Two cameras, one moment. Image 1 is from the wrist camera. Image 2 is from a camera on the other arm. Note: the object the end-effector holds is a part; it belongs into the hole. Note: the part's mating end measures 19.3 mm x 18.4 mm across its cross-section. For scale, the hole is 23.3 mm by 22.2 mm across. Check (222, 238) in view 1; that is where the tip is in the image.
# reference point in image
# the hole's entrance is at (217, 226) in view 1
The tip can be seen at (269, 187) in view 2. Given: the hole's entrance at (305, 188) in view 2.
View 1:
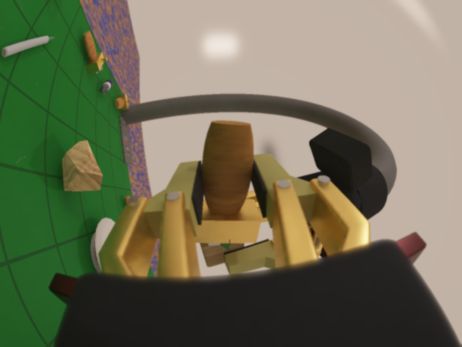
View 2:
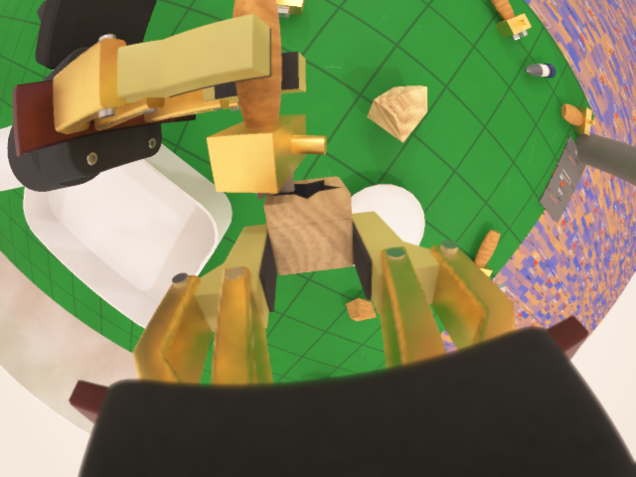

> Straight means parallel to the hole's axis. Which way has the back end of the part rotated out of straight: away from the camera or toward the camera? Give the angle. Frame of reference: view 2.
Toward the camera, 9°
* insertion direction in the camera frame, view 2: [0.09, 0.89, 0.44]
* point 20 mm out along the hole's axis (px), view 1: (213, 202)
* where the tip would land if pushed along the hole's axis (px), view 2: (270, 193)

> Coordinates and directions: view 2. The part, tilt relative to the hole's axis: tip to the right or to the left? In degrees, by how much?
left, 3°

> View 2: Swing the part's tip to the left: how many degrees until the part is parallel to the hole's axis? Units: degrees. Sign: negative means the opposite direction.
-3

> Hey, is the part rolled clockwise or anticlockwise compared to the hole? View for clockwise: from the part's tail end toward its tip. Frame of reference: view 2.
clockwise
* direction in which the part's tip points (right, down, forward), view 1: [-0.09, 0.89, 0.44]
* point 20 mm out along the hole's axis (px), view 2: (299, 128)

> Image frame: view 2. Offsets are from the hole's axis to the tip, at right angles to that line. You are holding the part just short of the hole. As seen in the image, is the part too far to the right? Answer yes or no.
No

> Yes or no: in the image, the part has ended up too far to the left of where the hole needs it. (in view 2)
Yes
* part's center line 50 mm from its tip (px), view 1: (228, 156)
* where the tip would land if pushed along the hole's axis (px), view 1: (222, 240)
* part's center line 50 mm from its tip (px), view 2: (257, 32)

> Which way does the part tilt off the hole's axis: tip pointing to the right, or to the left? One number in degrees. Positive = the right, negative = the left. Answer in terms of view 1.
-8

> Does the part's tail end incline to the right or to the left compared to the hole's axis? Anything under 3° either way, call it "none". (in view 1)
right
